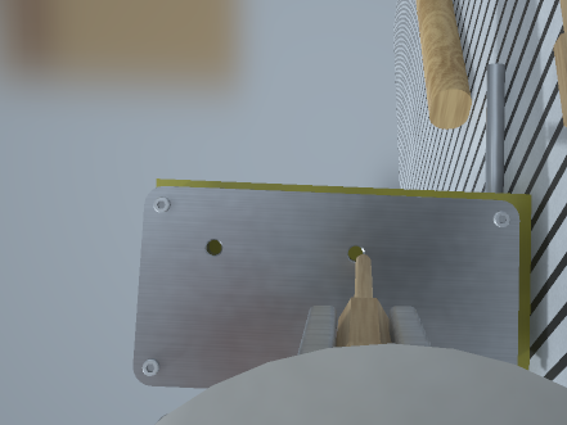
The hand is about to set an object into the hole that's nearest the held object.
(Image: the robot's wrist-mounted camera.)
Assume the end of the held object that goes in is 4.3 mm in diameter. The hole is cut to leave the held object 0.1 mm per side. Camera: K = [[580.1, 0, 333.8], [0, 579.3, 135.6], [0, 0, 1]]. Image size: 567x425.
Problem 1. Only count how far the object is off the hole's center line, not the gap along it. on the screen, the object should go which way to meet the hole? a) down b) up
b

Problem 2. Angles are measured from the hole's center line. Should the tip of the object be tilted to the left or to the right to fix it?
The tip should be tilted to the left.

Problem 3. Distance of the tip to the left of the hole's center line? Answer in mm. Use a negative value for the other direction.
-2

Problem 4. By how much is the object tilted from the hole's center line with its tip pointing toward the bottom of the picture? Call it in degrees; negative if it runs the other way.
-8

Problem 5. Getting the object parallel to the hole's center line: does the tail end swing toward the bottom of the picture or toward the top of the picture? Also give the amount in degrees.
Up, 8°

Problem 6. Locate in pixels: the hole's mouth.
[355, 253]

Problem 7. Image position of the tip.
[363, 261]

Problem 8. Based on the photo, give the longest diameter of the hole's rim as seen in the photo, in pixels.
16 px

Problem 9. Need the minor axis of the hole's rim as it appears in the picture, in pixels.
15 px

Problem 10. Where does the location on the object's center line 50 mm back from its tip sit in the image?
[364, 328]

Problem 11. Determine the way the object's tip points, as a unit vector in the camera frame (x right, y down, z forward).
[0.05, -0.05, 1.00]

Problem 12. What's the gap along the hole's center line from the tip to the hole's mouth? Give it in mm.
Unclear when looking along the axis: roughly 0 to 15 mm. A look from the side would settle it.

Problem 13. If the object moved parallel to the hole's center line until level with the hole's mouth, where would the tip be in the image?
[362, 259]
